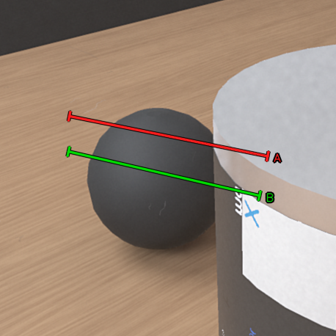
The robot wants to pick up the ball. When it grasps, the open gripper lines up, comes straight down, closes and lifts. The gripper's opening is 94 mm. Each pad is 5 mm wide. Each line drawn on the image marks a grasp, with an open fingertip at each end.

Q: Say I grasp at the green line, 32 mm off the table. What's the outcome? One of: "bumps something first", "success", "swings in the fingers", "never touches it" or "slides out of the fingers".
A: success
